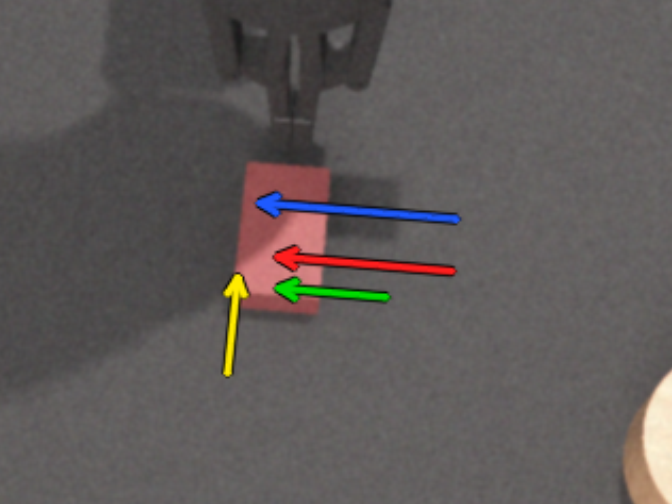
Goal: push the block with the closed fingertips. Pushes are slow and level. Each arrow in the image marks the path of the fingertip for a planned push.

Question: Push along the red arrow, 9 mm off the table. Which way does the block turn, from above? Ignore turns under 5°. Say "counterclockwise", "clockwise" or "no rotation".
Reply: clockwise
